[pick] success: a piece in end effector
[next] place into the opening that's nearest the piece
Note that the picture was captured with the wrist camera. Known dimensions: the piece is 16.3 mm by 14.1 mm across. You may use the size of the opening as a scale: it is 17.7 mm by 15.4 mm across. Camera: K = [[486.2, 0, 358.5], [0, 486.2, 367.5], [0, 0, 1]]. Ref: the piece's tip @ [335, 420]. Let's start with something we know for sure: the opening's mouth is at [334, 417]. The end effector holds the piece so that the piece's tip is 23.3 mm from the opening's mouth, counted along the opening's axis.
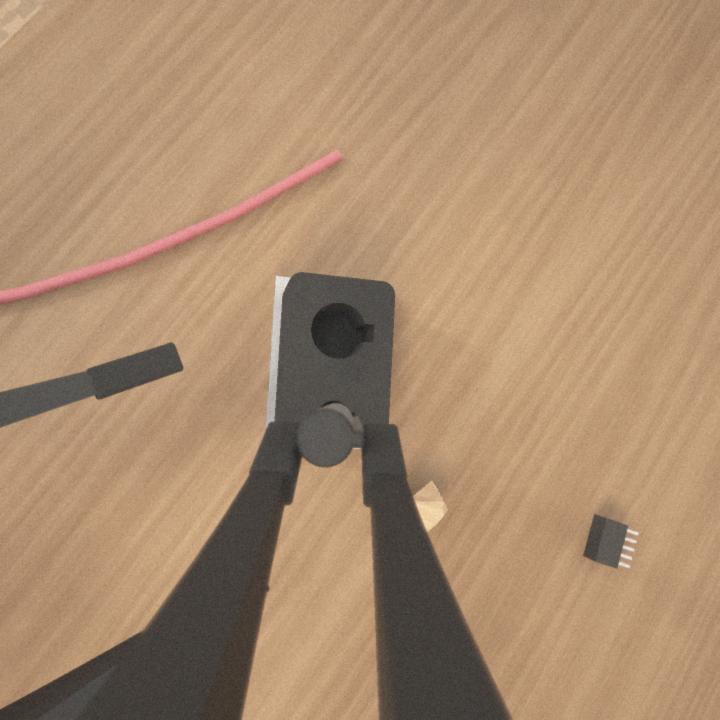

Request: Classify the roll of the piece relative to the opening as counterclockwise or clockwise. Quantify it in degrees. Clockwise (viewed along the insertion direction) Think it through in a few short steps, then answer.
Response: Across its tip, its midline runs from [317, 419] to [353, 420]
Matched to the opening, that would run from [317, 419] to [353, 421]
So it's rolled about 2° counterclockwise
Answer: 2° counterclockwise

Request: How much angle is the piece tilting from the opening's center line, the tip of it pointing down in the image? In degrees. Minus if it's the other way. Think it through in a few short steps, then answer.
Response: Tip at [335, 420]
50 mm back along its center line: [330, 428]
If it were straight, that would be at [367, 430]
The difference has a component of 2.8 px up in the image
At about 3.22 px/mm, that's 2.8 / 3.22 = 0.9 mm
Its back end leans asin(0.9 / 50) = 1° that way, so its tip points down in the image
Answer: 1

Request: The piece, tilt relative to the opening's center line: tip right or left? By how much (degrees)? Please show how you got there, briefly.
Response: Tip at [335, 420]
50 mm back along its center line: [330, 428]
If it were straight, that would be at [367, 430]
The difference has a component of 35.3 px left
At about 3.13 px/mm, that's 35.3 / 3.13 = 11.3 mm
Its back end leans asin(11.3 / 50) = 13° that way, so its tip points right
Answer: 13° right

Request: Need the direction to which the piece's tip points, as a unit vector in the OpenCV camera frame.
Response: [-0.02, 0.06, 1.00]

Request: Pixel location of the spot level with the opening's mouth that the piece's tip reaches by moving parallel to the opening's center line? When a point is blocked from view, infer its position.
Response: [325, 416]

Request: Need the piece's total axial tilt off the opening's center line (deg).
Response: 13
